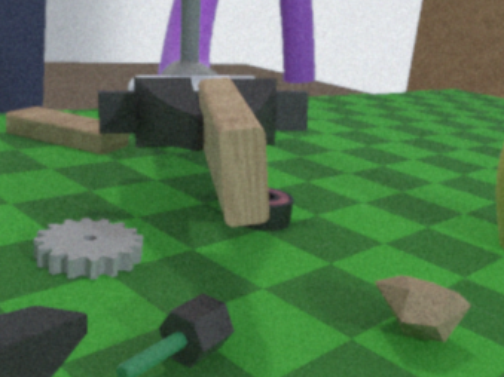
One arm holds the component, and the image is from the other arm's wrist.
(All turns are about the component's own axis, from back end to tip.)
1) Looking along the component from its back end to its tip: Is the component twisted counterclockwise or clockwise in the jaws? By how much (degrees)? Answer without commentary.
Clockwise, 5.6°
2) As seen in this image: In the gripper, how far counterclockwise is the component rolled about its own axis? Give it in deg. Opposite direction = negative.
5.6
